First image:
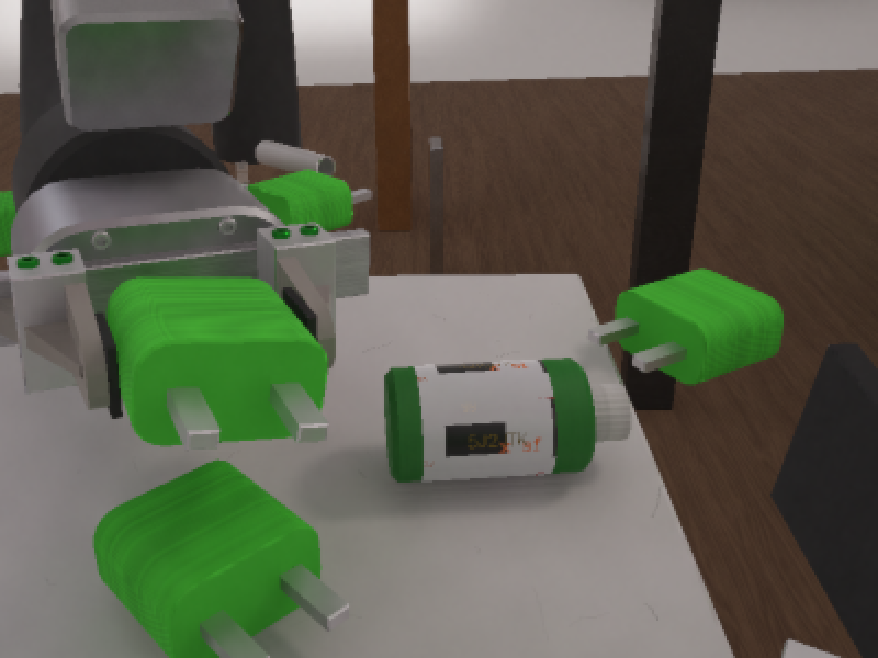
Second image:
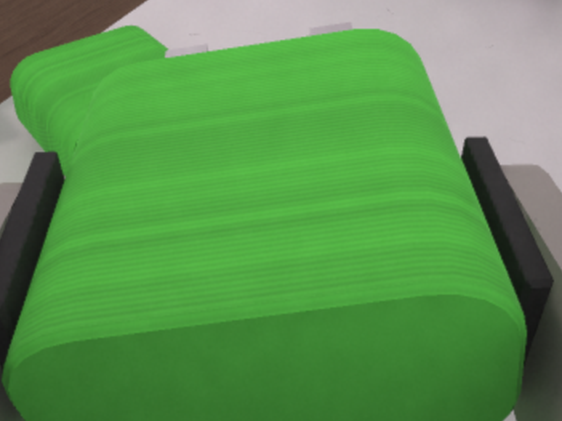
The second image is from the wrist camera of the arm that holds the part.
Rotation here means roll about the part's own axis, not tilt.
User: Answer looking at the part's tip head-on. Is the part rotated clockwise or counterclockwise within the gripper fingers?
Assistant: Clockwise
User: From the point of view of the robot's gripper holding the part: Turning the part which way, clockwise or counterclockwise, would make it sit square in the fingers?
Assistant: Clockwise
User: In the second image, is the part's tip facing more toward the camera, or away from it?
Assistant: Away
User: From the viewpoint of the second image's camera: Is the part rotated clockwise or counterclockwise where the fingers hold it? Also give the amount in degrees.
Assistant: Counterclockwise, 8°
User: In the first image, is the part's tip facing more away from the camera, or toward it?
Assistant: Toward
